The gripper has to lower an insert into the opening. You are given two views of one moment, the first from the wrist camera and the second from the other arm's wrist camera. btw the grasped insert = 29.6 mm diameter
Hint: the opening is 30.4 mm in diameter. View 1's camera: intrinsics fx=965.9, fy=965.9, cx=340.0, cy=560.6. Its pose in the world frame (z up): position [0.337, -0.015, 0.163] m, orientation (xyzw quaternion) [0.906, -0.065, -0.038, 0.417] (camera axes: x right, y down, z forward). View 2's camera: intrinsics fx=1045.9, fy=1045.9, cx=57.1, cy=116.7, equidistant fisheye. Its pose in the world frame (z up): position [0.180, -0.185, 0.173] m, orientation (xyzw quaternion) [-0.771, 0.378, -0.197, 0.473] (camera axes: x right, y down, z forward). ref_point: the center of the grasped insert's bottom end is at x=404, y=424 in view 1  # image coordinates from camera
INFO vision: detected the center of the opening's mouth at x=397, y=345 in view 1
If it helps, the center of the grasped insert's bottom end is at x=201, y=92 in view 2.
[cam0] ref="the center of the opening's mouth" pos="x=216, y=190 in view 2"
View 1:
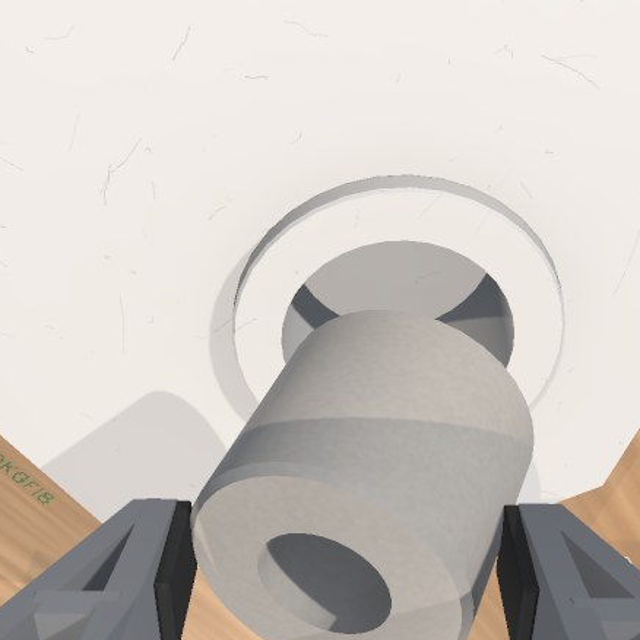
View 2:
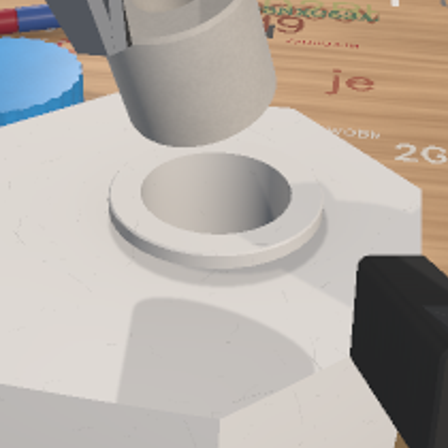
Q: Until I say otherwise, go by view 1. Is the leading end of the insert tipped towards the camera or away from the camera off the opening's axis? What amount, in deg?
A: 3° away
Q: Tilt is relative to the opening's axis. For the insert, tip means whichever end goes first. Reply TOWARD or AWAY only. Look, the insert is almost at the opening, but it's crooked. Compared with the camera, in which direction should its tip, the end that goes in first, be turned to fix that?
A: TOWARD
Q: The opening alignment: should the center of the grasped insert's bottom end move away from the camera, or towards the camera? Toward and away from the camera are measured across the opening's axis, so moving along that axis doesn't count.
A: away
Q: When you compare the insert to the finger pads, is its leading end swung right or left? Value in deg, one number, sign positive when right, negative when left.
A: 20
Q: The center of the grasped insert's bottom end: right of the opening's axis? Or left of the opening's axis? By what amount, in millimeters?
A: 0.5 mm right
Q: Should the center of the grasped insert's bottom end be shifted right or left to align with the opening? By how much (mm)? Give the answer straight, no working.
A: 0.5 mm left
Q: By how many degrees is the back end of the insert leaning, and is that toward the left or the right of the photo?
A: 20°, toward the left.
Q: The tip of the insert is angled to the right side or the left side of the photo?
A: It is angled to the right side.
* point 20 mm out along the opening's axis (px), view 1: x=401, y=449
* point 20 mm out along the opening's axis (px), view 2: x=218, y=102
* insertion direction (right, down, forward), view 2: [0.05, 0.88, 0.47]
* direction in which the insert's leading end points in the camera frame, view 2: [0.31, 0.71, 0.63]
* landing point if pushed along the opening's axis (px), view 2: x=200, y=182
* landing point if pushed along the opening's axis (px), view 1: x=400, y=316
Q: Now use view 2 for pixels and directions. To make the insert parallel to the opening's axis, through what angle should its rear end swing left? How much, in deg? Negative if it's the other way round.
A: -13
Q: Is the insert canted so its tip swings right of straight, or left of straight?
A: Right
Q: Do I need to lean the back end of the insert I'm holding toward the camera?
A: No.
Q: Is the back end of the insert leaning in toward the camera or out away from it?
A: toward
